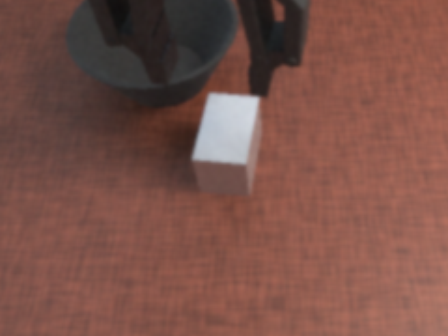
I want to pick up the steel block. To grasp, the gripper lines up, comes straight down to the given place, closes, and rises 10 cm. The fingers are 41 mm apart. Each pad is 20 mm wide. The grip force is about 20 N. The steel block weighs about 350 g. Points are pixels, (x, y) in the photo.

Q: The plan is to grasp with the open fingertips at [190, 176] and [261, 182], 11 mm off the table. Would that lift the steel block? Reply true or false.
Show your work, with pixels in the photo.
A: Way in: clear.
The fingers overlap it by 21 mm from their tips.
Width at the pads: 28 mm
Once gripped, the pads press on it head-on.
Weight: about 350 g
Center of mass: [229, 144], 20 mm horizontally from the middle of where it's gripped
The pads can hold that.
Answer: true
